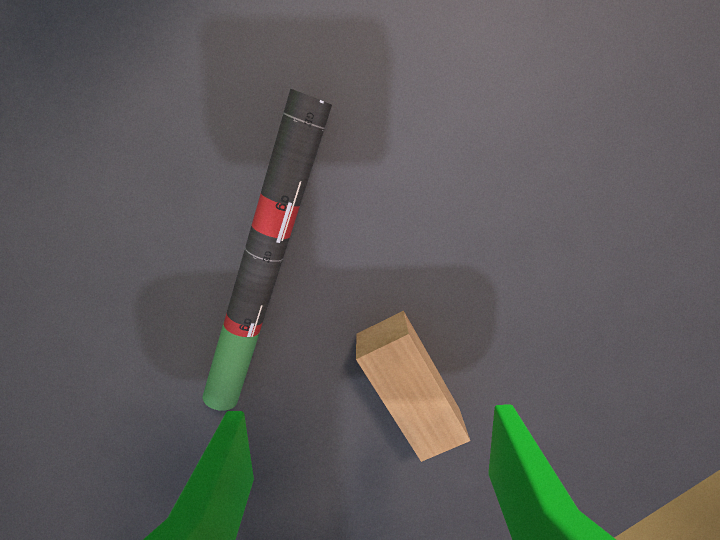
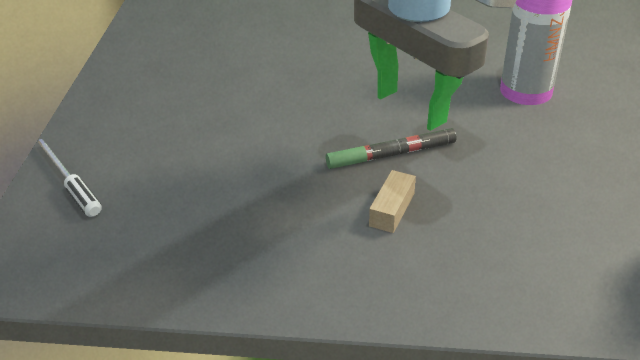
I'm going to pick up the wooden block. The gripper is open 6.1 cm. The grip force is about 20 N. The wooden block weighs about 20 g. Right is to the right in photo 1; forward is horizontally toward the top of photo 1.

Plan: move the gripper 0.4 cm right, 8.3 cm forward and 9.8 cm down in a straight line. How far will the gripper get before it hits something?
About 9.7 cm
